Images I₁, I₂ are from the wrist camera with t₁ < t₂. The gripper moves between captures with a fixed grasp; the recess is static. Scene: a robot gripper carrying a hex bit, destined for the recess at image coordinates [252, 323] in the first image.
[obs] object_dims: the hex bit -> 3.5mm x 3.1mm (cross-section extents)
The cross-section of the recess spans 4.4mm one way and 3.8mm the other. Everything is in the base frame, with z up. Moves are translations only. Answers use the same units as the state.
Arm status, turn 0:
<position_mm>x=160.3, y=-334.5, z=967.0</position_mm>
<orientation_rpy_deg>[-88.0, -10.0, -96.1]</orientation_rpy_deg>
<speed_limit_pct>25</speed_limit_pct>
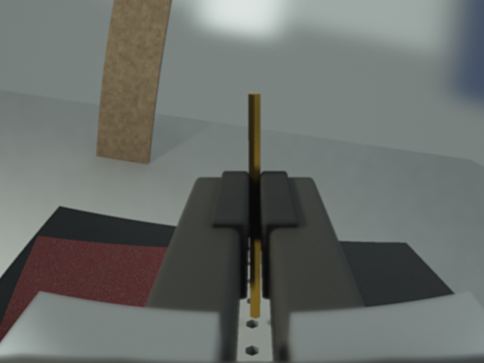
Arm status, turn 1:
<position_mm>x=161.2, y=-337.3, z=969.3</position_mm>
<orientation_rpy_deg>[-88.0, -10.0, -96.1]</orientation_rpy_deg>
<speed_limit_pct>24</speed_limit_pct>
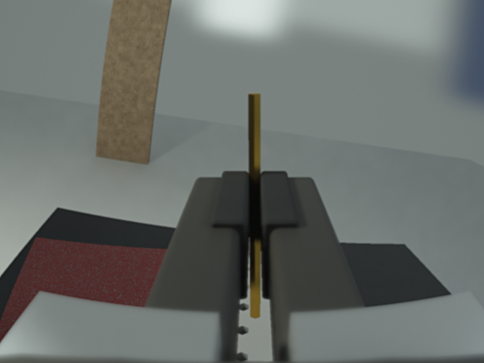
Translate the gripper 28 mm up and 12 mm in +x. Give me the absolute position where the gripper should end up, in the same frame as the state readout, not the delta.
x=173.2, y=-337.3, z=997.3

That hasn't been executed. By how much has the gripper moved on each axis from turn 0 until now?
x=0.9, y=-2.8, z=2.3

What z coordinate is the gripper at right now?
969.3

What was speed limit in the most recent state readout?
24%
